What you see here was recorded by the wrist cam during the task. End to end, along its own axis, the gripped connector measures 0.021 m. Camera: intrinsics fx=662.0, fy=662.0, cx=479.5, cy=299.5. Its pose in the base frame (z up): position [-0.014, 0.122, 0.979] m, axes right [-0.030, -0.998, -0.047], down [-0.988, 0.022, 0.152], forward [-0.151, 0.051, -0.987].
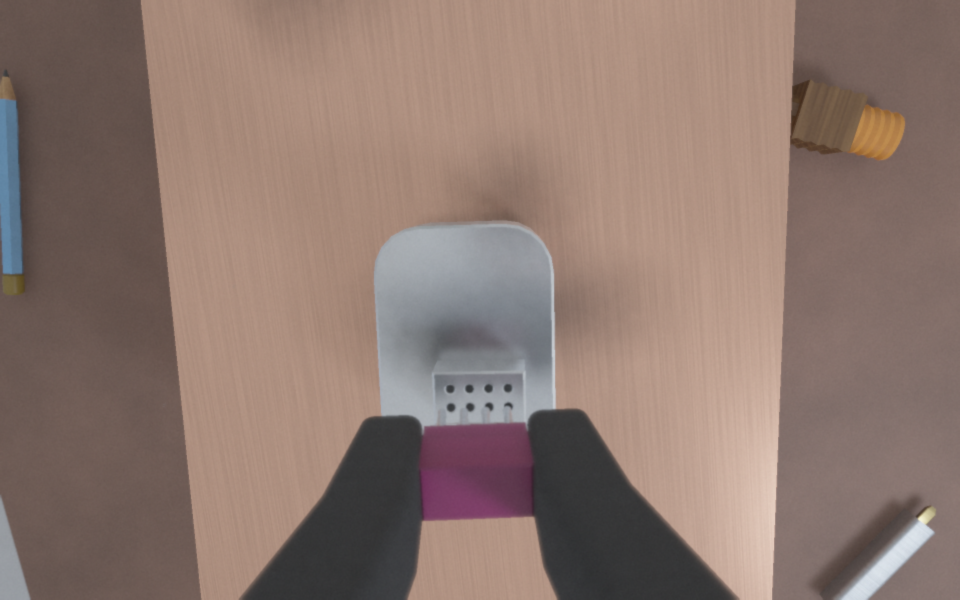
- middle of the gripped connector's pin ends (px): (475, 421)
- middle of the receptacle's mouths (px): (479, 398)
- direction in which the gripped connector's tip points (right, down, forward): [-0.02, -0.27, 0.96]
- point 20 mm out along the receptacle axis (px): (472, 437)
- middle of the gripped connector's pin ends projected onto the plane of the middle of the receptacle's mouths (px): (478, 398)
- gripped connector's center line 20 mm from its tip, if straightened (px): (466, 471)

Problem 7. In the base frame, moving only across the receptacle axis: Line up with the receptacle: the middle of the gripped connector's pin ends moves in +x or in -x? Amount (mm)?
0.0 mm

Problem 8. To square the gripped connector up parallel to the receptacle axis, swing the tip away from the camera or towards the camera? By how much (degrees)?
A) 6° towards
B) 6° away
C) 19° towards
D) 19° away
B

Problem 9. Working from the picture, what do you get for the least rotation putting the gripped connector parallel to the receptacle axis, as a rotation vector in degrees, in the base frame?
[-4, 7, 0]

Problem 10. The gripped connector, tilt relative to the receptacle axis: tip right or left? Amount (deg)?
left, 5°

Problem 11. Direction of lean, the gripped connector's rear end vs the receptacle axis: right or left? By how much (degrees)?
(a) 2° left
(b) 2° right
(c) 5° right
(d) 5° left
c

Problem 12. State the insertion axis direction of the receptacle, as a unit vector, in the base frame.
[0.00, 0.00, -1.00]

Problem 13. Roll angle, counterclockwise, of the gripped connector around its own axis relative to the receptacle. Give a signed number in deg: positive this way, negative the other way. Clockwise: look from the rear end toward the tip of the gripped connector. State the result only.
0

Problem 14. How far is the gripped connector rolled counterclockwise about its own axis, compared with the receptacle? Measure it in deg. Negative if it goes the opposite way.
0

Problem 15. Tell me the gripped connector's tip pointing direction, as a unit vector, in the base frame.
[0.12, 0.06, -0.99]
